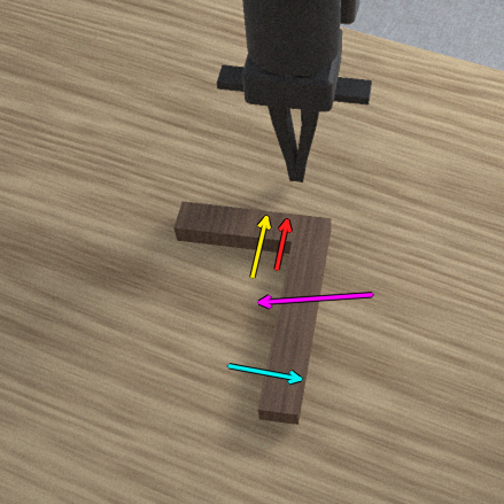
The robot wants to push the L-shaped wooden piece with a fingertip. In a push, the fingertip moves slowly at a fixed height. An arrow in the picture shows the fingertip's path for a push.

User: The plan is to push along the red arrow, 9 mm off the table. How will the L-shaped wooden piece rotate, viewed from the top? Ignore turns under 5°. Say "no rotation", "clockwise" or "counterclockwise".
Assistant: no rotation
